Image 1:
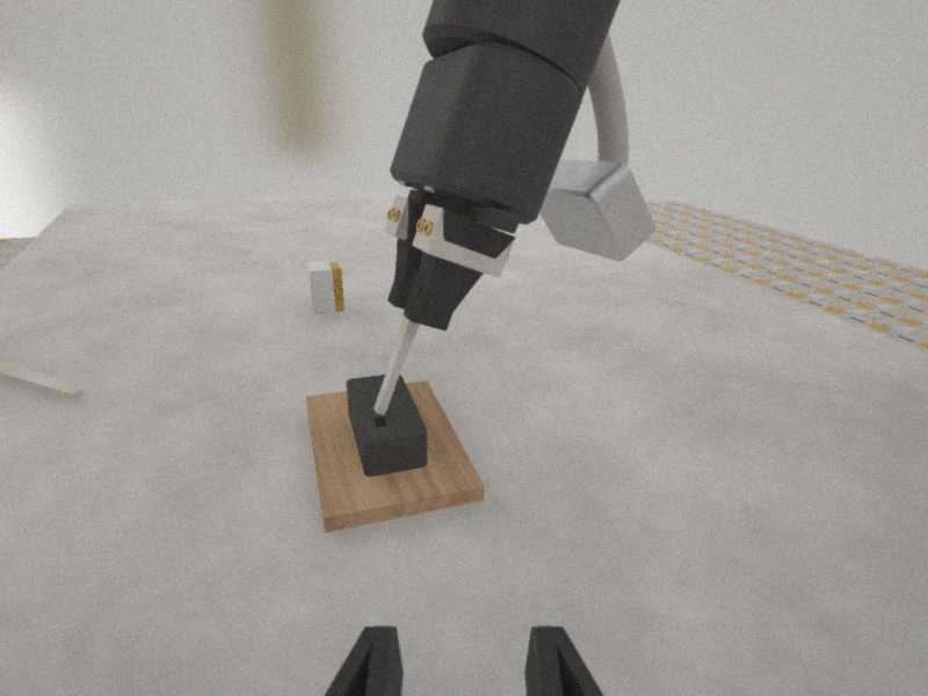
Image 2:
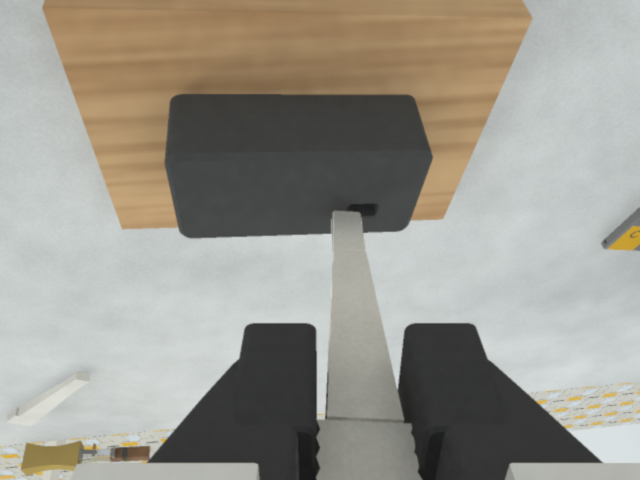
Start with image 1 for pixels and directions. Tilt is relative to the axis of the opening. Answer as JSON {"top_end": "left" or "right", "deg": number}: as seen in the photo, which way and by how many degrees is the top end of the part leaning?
{"top_end": "right", "deg": 20.3}
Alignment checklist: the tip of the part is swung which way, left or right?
left
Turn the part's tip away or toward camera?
away
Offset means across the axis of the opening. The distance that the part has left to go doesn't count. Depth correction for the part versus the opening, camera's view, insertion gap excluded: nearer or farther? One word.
nearer
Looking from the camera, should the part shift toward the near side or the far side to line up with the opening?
Near side
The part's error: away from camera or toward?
Away from the camera.
